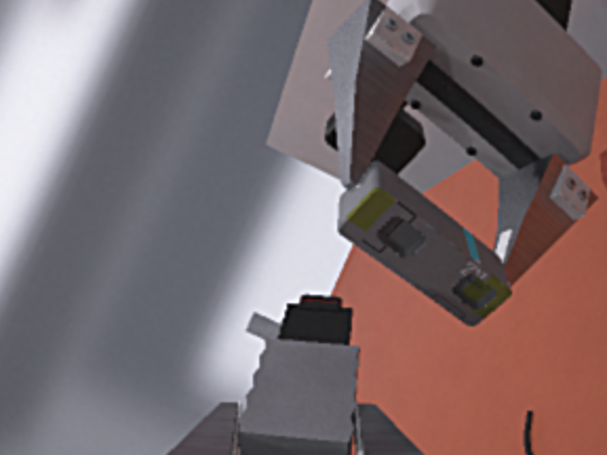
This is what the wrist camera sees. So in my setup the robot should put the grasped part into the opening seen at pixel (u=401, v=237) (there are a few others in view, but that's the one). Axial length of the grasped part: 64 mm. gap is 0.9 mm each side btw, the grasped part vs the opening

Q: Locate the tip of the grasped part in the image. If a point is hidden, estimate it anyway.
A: [321, 308]
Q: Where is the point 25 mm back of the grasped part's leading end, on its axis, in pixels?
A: [312, 353]
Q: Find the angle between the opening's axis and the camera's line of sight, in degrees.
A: 31
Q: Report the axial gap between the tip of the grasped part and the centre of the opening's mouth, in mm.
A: 28.0
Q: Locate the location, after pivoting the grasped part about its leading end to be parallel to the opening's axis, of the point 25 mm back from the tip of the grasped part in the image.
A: [315, 365]
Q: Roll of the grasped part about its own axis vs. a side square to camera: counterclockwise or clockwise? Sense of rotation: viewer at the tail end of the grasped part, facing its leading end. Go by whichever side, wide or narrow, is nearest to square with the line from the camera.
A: counterclockwise
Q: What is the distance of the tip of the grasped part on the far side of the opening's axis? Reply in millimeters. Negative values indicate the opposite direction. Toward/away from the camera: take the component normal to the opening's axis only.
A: 7.5
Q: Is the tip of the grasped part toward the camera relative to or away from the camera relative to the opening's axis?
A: away
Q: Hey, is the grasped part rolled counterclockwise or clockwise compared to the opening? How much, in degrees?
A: 36 deg counterclockwise
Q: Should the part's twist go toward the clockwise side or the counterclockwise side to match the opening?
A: clockwise
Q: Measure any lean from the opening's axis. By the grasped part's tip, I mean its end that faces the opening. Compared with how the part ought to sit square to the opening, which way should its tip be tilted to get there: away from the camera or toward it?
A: Toward it
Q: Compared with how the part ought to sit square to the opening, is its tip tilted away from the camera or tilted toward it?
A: Away from the camera
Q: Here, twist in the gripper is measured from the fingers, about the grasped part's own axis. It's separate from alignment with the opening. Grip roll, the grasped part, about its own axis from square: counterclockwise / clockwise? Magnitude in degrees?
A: 1 deg clockwise
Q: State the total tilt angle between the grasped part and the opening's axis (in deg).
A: 9
